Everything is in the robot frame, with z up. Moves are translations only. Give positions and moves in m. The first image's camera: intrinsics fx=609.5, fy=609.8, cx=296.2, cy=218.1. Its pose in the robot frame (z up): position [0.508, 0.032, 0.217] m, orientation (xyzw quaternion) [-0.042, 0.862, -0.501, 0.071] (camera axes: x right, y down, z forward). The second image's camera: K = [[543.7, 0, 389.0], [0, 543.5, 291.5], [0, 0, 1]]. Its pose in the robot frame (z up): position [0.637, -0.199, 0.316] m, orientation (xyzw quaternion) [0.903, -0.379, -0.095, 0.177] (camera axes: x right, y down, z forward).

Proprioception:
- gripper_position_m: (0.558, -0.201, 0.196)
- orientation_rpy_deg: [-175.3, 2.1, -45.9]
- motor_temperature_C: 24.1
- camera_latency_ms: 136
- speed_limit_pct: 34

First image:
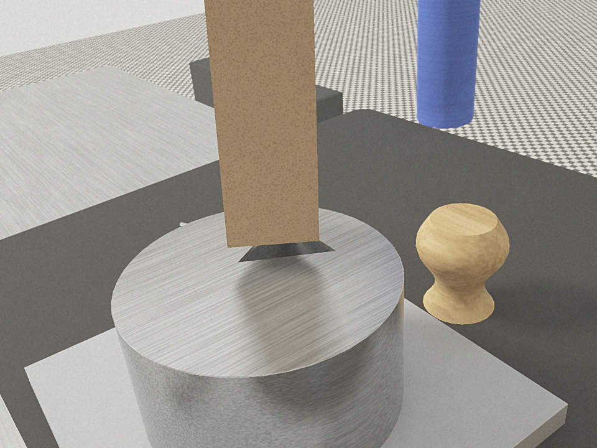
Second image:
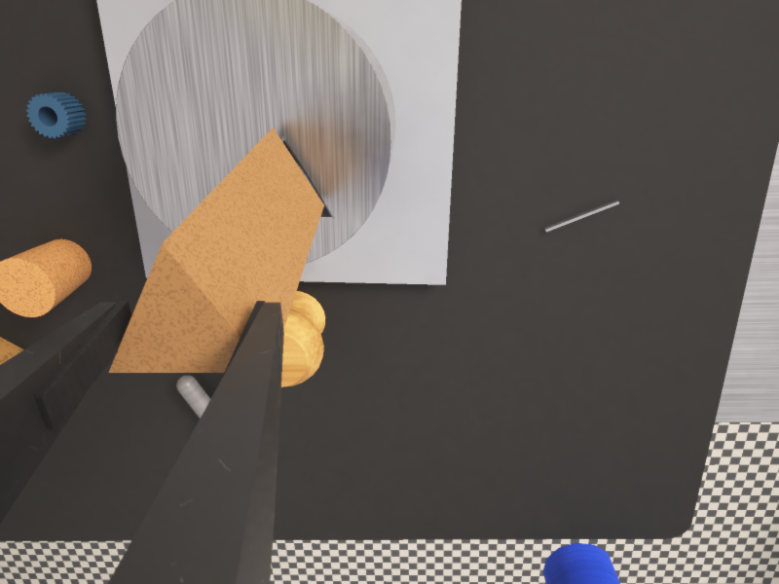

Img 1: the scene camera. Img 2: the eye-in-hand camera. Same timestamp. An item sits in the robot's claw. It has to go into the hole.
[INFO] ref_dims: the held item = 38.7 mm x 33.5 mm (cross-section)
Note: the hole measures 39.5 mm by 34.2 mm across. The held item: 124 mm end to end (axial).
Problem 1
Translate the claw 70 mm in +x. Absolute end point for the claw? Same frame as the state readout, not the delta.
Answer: (0.628, -0.201, 0.196)
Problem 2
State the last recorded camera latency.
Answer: 136 ms
